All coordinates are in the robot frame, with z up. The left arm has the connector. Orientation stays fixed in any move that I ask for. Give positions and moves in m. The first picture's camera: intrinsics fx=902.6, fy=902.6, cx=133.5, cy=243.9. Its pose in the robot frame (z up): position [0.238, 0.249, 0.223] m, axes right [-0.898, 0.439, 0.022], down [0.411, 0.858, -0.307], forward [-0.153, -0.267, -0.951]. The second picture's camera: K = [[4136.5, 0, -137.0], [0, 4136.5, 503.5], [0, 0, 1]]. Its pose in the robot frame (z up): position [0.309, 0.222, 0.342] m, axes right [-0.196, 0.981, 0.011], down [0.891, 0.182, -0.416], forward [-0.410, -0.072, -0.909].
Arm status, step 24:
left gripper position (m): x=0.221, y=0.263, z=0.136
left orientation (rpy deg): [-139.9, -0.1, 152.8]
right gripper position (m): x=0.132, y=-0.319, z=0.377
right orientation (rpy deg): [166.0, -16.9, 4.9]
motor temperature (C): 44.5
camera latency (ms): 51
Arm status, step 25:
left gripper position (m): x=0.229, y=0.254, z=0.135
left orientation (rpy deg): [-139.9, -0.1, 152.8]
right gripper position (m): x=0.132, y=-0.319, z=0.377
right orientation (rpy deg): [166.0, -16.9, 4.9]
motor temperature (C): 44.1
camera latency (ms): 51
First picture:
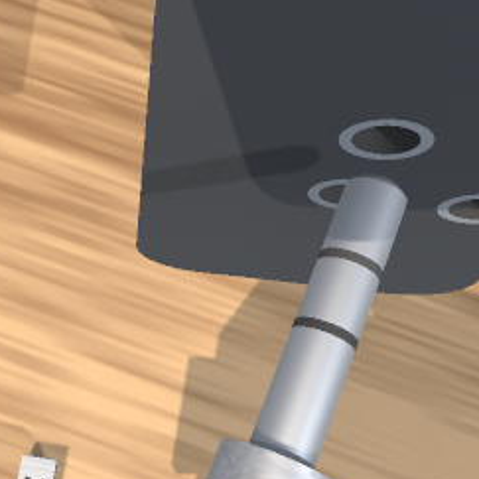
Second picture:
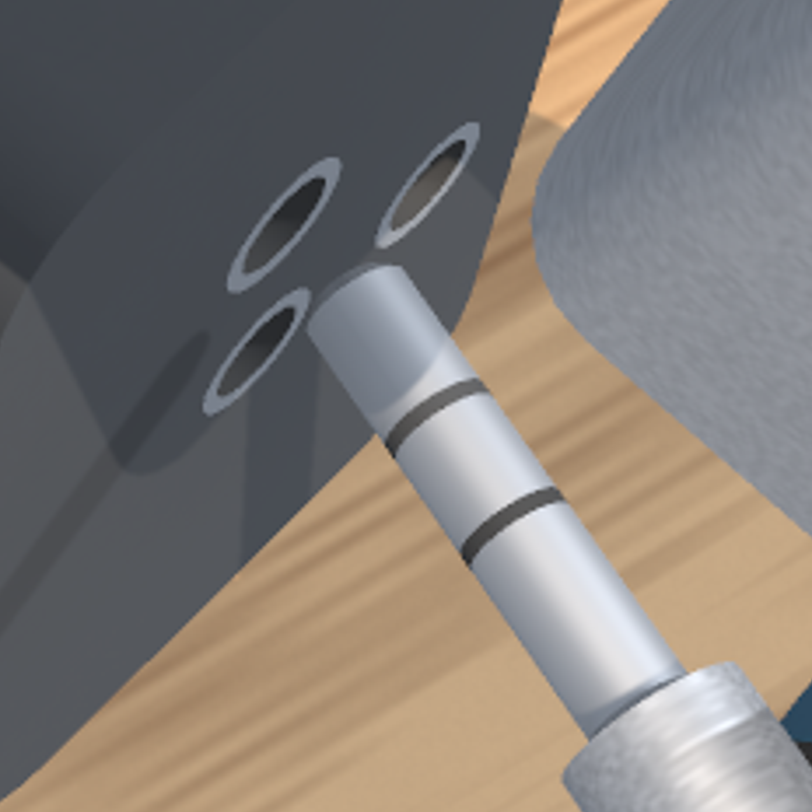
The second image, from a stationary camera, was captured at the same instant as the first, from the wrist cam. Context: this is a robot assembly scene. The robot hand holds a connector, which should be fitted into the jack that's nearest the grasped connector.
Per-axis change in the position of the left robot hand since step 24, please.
x=0.008, y=-0.009, z=-0.001

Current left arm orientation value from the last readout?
[-139.9, -0.1, 152.8]

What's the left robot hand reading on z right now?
0.135 m

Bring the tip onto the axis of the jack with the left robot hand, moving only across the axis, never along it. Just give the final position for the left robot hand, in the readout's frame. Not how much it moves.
x=0.229, y=0.254, z=0.135

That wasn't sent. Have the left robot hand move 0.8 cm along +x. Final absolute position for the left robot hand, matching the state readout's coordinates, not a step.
x=0.237, y=0.254, z=0.135
